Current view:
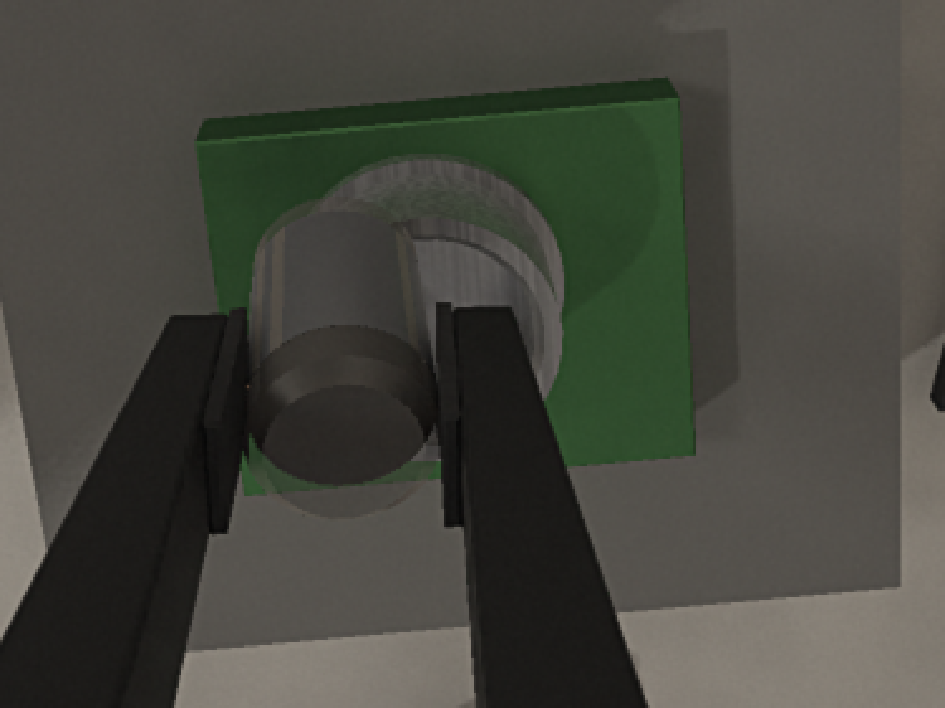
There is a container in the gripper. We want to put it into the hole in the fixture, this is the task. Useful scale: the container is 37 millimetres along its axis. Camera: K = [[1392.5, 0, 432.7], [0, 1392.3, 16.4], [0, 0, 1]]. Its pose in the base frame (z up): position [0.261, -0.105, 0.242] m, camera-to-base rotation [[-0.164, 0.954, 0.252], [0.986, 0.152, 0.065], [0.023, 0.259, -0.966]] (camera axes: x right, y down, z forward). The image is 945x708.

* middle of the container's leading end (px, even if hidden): (335, 260)
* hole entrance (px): (428, 342)
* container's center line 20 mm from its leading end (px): (339, 353)
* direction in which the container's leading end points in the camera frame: [-0.09, -0.36, 0.93]
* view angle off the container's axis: 31 degrees
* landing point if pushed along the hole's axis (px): (336, 253)
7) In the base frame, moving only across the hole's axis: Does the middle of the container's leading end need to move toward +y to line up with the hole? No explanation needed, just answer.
yes
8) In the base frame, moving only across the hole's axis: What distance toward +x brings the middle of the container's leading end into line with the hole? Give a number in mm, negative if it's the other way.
10.6
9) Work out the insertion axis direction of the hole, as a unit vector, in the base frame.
[0.00, 0.00, -1.00]
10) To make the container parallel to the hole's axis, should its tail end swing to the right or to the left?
left
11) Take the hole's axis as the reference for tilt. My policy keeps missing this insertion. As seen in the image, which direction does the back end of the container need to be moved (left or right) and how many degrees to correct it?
Left, 4 degrees
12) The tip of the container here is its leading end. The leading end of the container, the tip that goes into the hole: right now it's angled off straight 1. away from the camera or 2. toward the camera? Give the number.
2
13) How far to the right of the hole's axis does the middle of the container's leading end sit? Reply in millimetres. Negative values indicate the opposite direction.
-12.1
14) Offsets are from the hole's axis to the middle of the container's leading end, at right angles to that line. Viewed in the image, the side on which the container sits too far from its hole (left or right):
Left
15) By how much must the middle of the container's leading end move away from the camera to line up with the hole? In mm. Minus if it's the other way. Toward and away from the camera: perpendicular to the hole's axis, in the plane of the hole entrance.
12.3
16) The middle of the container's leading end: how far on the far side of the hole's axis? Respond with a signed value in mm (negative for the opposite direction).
-12.3
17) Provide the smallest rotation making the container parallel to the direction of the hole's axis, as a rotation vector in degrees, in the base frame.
[5, -5, 0]
